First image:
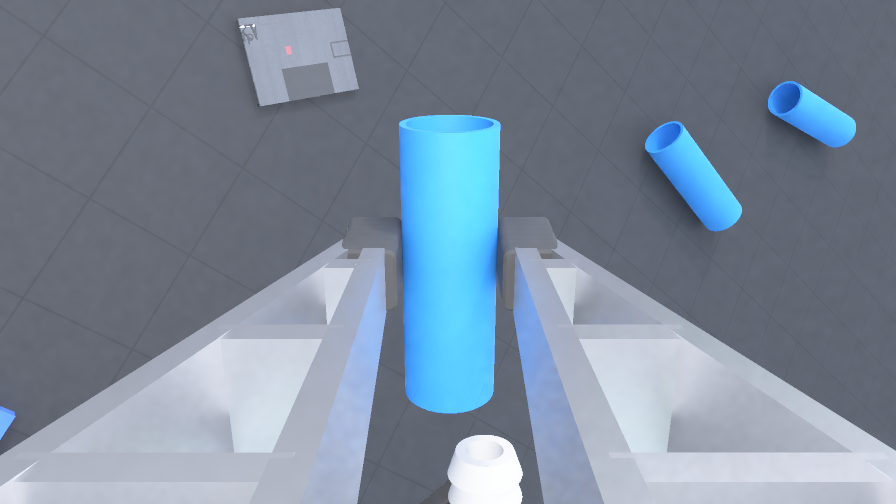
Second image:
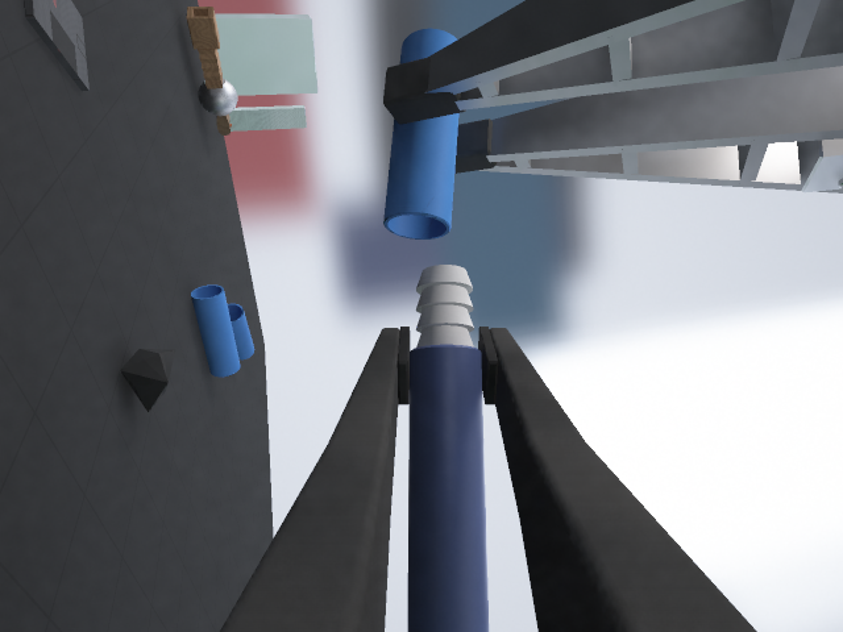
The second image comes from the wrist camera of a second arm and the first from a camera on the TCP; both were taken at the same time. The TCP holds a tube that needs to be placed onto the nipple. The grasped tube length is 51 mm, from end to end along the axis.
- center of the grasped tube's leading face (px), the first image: (449, 389)
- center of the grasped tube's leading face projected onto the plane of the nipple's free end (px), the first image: (450, 437)
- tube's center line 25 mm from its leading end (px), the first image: (449, 268)
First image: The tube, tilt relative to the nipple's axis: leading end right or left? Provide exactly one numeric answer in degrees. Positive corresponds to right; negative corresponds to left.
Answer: -1
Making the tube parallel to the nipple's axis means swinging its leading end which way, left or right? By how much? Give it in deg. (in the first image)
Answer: 1 deg right
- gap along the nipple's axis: 10.4 mm
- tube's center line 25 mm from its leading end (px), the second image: (424, 138)
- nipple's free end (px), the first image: (484, 450)
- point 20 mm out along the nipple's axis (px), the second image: (443, 199)
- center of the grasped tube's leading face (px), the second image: (417, 227)
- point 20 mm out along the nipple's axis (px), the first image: (484, 352)
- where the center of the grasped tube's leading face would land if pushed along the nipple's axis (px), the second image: (416, 266)
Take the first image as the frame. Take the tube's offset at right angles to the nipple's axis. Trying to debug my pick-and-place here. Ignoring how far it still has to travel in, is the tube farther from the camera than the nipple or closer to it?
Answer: Farther
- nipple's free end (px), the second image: (444, 272)
